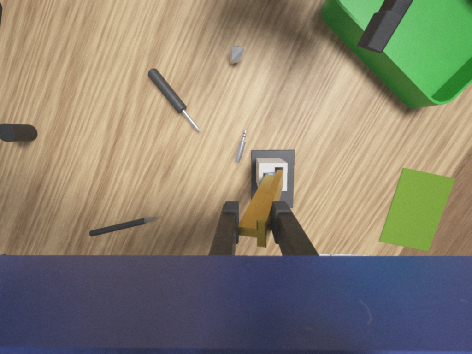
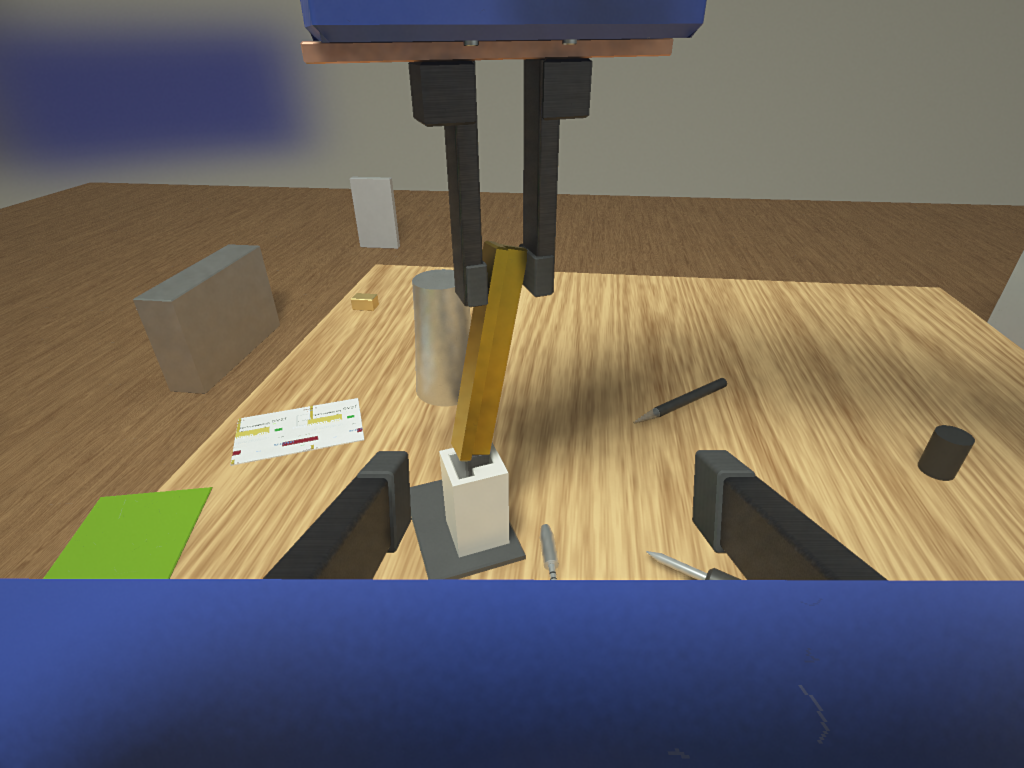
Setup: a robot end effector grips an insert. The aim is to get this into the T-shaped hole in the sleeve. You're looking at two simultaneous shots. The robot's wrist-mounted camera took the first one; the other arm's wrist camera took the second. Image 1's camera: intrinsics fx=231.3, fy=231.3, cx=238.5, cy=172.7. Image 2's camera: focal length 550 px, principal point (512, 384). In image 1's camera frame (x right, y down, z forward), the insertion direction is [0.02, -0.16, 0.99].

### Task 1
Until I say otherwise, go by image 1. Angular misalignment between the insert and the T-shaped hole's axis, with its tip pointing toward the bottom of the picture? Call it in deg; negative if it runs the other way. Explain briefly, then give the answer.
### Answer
Tip at (274, 177)
50 mm back along its center line: (266, 197)
If it were straight, that would be at (282, 189)
The difference has a component of 8.4 px toward the bottom of the picture
At about 1.27 px/mm, that's 8.4 / 1.27 = 6.6 mm
Its tail end leans asin(6.6 / 50) = 8° that way, so its tip points toward the top of the picture
=> -8

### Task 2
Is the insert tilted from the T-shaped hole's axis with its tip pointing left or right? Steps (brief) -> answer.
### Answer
Tip at (274, 177)
50 mm back along its center line: (266, 197)
If it were straight, that would be at (282, 189)
The difference has a component of 16.2 px left
At about 1.31 px/mm, that's 16.2 / 1.31 = 12.4 mm
Its tail end leans asin(12.4 / 50) = 14° that way, so its tip points right
=> Right

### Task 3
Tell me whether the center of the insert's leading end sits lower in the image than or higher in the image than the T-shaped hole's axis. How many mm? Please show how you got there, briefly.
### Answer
Tip at (274, 177), T-shaped hole at (273, 177)
Gap along the axis ≈ 5.9 mm
Pushed straight in, it lands at (273, 176)
Its miss has a component of 0.5 px toward the top of the picture
Scale that way ≈ 0.99 px/mm
Offset = 0.5 / 0.99 = 0.5 mm
=> Higher, 0.5 mm
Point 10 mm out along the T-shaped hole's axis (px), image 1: (274, 179)
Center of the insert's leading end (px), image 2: (471, 453)
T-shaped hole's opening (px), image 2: (472, 461)
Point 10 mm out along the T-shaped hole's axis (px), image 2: (471, 446)
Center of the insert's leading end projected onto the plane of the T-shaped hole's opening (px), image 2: (472, 462)
